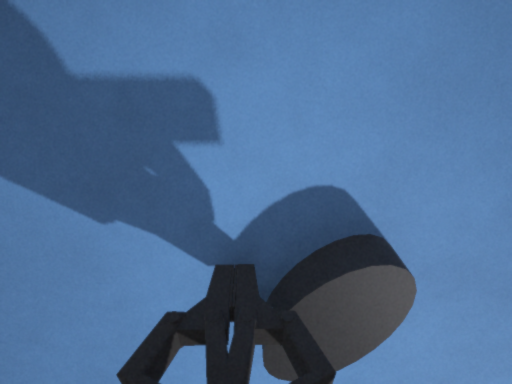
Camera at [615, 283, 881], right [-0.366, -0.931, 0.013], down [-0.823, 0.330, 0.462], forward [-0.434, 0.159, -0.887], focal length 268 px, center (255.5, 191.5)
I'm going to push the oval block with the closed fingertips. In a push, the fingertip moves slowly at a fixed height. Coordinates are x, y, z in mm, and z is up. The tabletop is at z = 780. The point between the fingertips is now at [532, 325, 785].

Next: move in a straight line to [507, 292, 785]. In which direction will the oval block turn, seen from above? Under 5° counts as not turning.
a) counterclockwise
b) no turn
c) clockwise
c
